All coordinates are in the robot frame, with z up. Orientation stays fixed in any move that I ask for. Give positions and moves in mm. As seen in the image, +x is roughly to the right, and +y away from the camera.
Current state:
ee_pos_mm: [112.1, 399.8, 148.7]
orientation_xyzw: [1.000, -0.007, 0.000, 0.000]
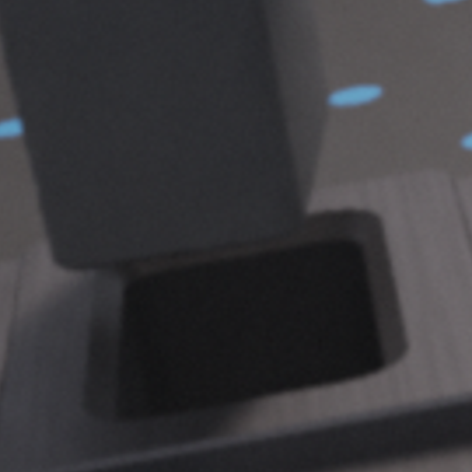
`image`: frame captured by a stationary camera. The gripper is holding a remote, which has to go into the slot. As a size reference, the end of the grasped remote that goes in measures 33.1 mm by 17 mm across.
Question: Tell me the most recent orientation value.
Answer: [1.000, -0.007, 0.000, 0.000]
